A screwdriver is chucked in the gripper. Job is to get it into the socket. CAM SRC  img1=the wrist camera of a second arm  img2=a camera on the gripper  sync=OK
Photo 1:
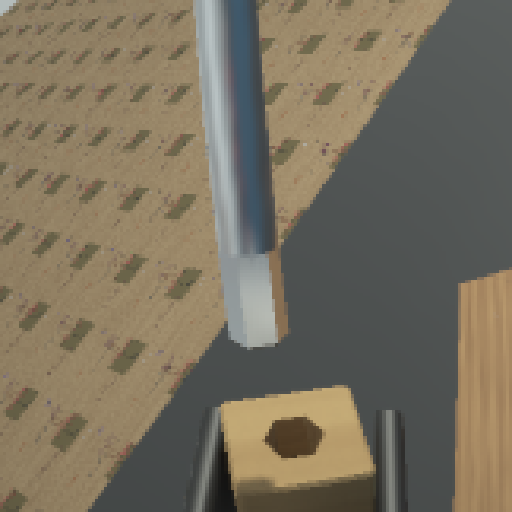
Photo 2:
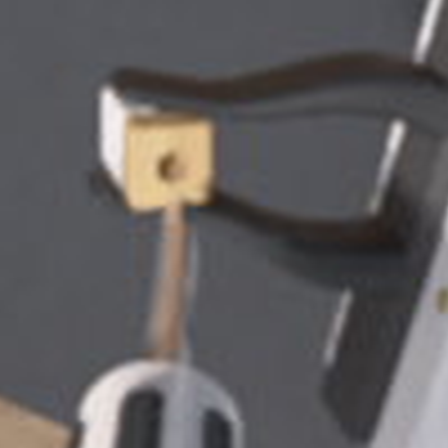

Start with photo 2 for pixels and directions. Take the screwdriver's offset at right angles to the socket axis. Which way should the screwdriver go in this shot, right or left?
It should go right.
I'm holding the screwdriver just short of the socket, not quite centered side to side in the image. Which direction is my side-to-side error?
Leftward.
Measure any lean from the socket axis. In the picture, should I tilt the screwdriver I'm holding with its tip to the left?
Yes
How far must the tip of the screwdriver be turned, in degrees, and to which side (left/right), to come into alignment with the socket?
18.7 degrees, left
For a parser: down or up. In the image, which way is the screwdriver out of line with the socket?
down
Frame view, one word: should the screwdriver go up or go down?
up
